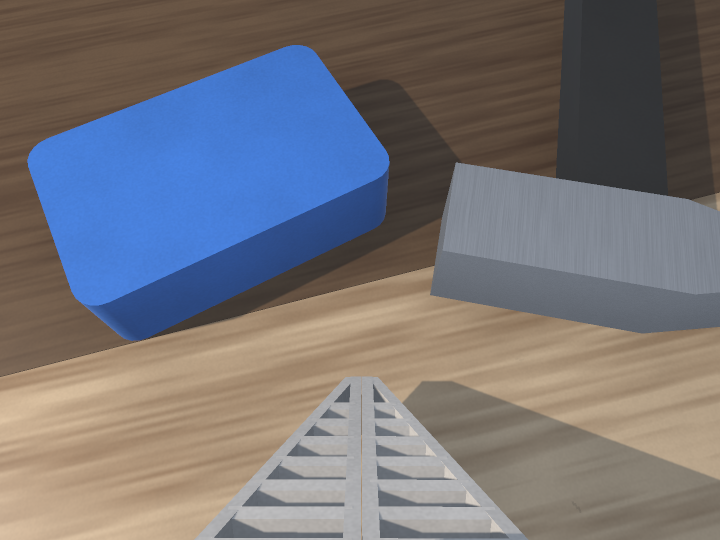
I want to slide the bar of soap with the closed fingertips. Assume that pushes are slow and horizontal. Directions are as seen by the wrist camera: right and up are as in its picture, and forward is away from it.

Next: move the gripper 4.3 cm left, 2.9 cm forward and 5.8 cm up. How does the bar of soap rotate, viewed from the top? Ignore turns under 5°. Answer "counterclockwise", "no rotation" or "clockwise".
no rotation

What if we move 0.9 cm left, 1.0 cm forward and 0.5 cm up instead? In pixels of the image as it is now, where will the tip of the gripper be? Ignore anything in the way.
(325, 375)

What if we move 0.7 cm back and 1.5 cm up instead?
(361, 346)
